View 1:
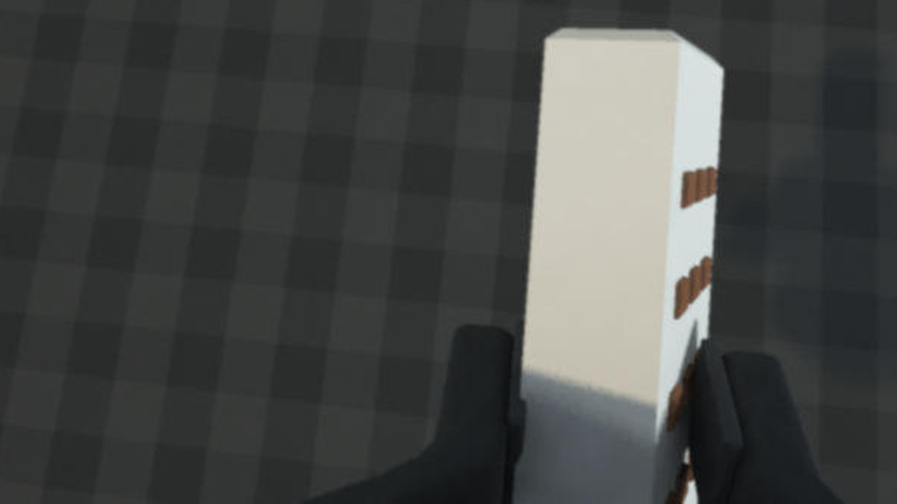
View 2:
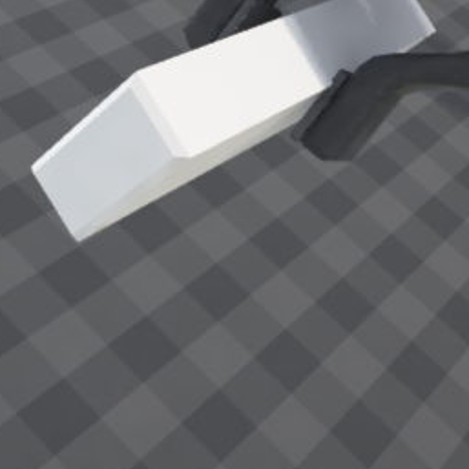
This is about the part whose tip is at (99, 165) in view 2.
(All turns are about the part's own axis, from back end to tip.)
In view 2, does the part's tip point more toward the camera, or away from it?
Toward
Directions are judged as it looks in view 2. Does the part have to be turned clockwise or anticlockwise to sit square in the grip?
Anticlockwise
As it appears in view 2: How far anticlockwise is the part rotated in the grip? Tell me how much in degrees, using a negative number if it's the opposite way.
-21.2
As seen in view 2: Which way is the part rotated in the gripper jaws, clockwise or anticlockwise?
Clockwise
